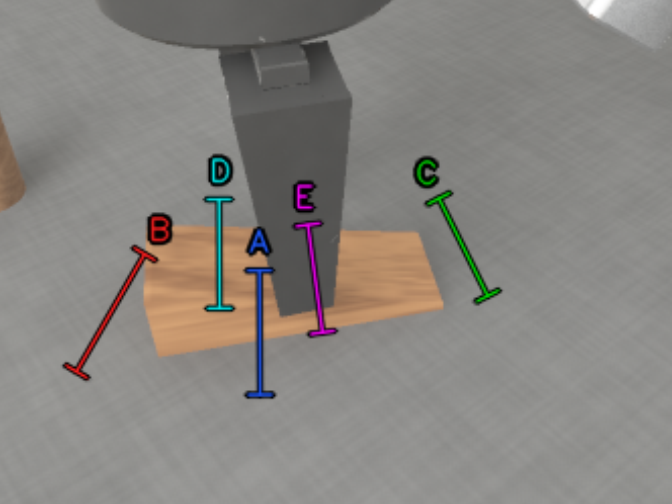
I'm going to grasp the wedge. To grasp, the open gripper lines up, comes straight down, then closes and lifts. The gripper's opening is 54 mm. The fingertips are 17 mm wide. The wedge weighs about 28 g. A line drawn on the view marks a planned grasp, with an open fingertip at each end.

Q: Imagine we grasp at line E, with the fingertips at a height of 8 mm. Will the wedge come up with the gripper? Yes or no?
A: Yes
